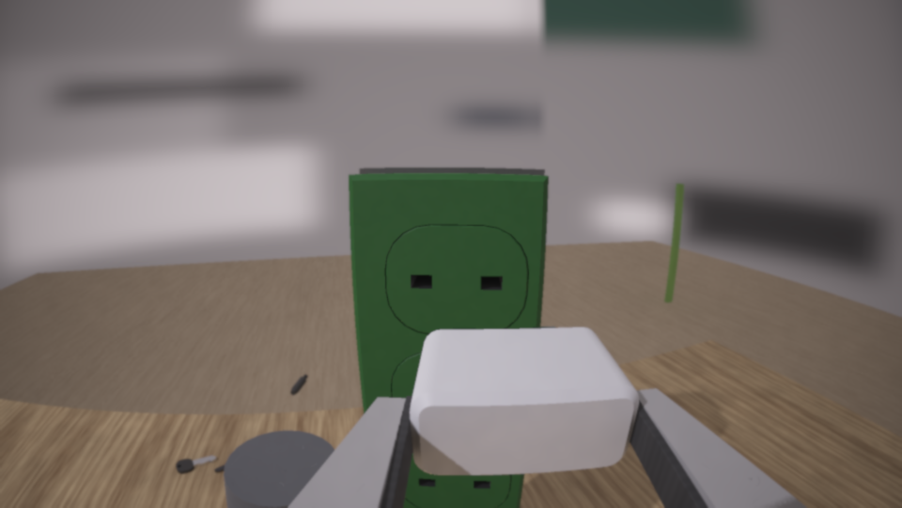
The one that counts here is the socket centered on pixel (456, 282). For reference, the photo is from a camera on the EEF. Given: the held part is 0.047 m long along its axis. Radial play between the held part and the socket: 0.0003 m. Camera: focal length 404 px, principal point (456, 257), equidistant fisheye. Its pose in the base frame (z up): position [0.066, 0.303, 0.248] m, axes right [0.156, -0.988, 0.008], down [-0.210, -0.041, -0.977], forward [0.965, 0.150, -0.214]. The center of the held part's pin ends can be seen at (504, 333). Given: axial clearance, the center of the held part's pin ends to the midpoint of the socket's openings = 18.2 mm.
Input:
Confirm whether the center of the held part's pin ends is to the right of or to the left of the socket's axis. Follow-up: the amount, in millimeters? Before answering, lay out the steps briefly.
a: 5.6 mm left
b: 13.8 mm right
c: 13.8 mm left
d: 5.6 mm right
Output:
Tip at (504, 333), socket at (456, 282)
Gap along the axis ≈ 18.2 mm
Pushed straight in, it lands at (500, 311)
Its miss has a component of 43.6 px right
Scale that way ≈ 3.17 px/mm
Offset = 43.6 / 3.17 = 13.8 mm
Answer: b
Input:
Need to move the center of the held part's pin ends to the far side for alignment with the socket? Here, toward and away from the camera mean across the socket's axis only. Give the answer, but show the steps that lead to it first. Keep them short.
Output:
Tip at (504, 333), socket at (456, 282)
Gap along the axis ≈ 18.2 mm
Pushed straight in, it lands at (500, 311)
Its miss has a component of 29.7 px to the far side
Scale that way ≈ 3.02 px/mm
Offset = 29.7 / 3.02 = 9.8 mm
Answer: no
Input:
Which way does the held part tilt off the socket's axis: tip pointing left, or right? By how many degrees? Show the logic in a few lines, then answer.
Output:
Tip at (504, 333)
30 mm back along its center line: (517, 390)
If it were straight, that would be at (513, 388)
The difference has a component of 3.8 px right
At about 4.77 px/mm, that's 3.8 / 4.77 = 0.8 mm
Its tail end leans asin(0.8 / 30) = 2° that way, so its tip points left
Answer: 2° left
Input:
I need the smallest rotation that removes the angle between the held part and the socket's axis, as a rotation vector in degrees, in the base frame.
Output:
[0, 1, -2]
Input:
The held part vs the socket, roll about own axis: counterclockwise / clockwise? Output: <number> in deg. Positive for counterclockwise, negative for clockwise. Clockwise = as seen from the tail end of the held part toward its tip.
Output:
+1
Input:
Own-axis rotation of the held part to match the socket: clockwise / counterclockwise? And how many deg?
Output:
1° clockwise
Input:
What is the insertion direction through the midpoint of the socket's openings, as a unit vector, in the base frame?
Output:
[0.99, 0.11, 0.00]
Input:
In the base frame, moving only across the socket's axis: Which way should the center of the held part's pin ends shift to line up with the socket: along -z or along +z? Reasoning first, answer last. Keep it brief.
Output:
Move right ≈ -13.8 mm, along [0.11, -0.99, 0.05]
Move to the far side ≈ -9.8 mm, along [0.01, -0.05, -1.00]
z: -13.8 × 0.05 + -9.8 × -1.0 = 9.1 mm
Answer: +z
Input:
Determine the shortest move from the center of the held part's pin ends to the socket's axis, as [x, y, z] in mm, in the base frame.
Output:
[-1.6, 14.1, 9.2]
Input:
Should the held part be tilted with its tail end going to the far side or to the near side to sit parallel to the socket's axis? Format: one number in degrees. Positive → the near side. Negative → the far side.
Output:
+1
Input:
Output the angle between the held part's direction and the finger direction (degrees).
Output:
0
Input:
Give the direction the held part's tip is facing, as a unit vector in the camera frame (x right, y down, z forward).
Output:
[0.02, -0.23, 0.97]
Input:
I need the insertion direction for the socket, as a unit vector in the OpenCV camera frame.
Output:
[0.05, -0.21, 0.98]
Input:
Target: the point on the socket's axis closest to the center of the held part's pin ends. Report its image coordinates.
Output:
(453, 300)
